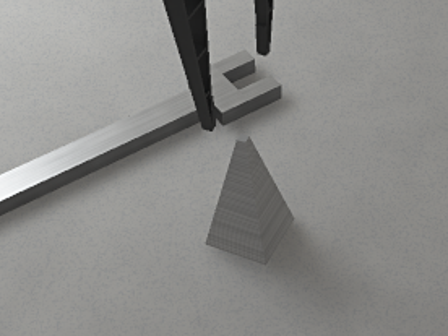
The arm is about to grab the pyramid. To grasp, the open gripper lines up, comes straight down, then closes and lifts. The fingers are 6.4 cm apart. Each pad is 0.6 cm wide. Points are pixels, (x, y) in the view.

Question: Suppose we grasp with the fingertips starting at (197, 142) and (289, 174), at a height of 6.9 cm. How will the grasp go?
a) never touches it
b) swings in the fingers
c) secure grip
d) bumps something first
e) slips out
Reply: c
